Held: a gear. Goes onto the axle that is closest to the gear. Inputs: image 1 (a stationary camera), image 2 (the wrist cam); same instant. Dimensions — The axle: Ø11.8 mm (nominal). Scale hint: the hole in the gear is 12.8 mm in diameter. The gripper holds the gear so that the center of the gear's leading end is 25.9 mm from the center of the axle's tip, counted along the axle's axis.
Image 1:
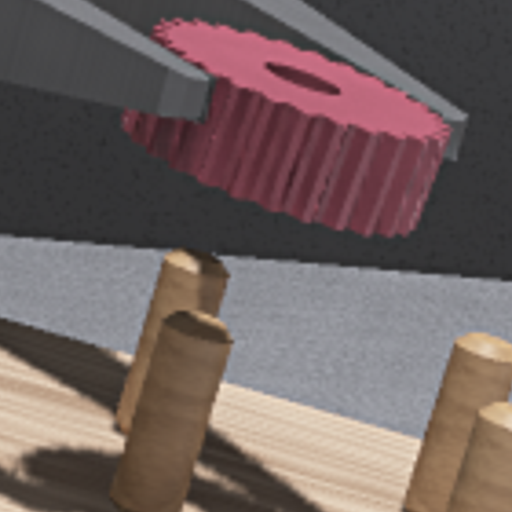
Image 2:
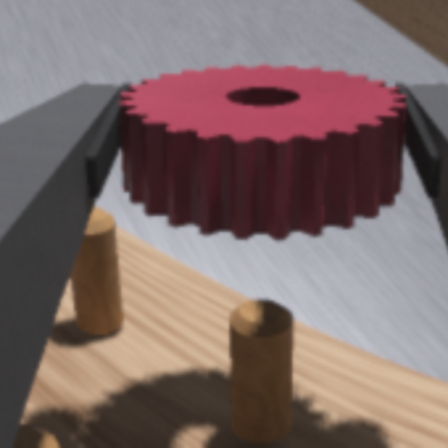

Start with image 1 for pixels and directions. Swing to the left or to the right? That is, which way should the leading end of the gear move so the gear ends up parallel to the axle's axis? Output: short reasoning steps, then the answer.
Leading end at [268, 172]
10 mm back along its center line: [290, 113]
If it were straight, that would be at [286, 112]
The difference has a component of 3.6 px to the right
At about 6.46 px/mm, that's 3.6 / 6.46 = 0.6 mm
Its back end leans asin(0.6 / 10) = 3° that way, so its leading end points to the left
So: Right
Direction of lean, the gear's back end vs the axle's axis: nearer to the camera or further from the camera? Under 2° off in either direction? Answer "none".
Nearer
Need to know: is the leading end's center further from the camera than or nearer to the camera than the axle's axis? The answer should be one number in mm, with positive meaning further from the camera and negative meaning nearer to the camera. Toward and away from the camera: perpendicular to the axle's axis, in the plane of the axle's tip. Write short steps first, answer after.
Image 1: leading end at [268, 172], axle at [201, 318]
Image 2: leading end at [262, 180], axle at [261, 310]
Let g be the gap along the axis, d the offset away from image 1's camera, and s the offset to the right in image 1
s ≈ 3.3 mm
In image 1 it looks 24.7 mm out along the axis: 0.98 g + 0.2 d = 24.7
In image 2 it looks 0.2 mm across the axis (right is positive): -0.71 d - 0.7 s = 0.2
Solving: g = 25.9 mm, d = -3.5 mm
So: -3.5
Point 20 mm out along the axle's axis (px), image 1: [238, 199]
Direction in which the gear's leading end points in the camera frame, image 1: [-0.32, 0.91, 0.26]
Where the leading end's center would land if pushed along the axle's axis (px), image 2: [262, 296]
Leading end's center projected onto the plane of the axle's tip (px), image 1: [220, 328]
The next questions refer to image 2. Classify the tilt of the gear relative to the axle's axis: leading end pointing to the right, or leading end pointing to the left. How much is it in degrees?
0°
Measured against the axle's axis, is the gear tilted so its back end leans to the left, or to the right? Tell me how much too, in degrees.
0°
